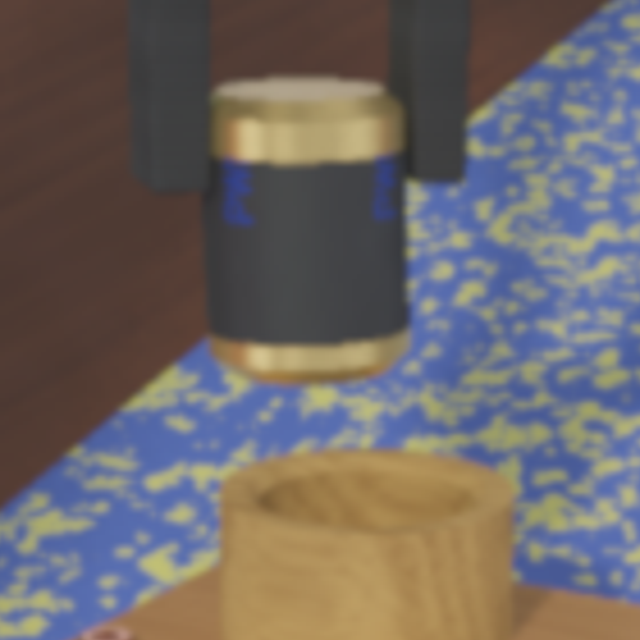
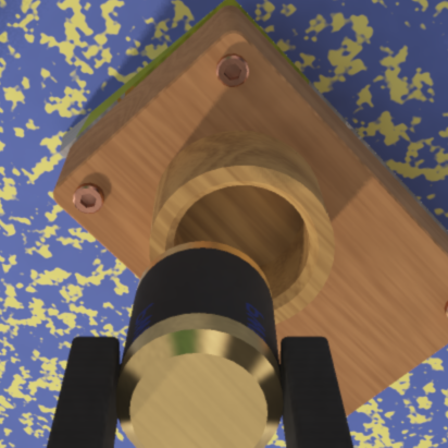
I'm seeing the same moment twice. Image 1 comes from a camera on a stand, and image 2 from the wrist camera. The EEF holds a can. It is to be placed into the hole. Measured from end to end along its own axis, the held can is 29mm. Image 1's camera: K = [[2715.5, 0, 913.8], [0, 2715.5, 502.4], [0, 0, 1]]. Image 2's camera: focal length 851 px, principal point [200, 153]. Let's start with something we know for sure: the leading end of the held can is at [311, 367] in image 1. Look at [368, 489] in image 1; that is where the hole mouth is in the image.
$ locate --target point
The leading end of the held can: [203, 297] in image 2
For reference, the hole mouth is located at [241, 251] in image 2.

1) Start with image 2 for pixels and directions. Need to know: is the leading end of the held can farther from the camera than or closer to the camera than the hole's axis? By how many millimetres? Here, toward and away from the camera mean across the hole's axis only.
0.0 mm

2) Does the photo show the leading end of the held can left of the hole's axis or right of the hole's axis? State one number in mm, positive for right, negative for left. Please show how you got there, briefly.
Leading end at [203, 297], hole at [241, 251]
Gap along the axis ≈ 13.9 mm
Pushed straight in, it lands at [203, 253]
Its miss has a component of 38.4 px left
Scale that way ≈ 6.01 px/mm
Offset = 38.4 / 6.01 = 6.4 mm
Answer: -6.4

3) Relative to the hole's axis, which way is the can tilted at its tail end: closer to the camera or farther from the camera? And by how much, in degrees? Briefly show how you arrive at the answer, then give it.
Leading end at [203, 297]
20 mm back along its center line: [200, 372]
If it were straight, that would be at [204, 379]
The difference has a component of 7.2 px closer to the camera
At about 6.45 px/mm, that's 7.2 / 6.45 = 1.1 mm
Its tail end leans asin(1.1 / 20) = 3° that way, so its leading end points farther from the camera
Answer: 3 degrees closer
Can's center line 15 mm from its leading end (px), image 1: [305, 224]
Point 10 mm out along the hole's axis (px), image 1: [369, 398]
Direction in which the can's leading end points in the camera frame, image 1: [-0.02, 0.96, 0.27]
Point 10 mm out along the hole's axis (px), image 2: [244, 282]
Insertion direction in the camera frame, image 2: [0.00, -0.37, 0.93]
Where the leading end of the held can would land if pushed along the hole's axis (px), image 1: [311, 495]
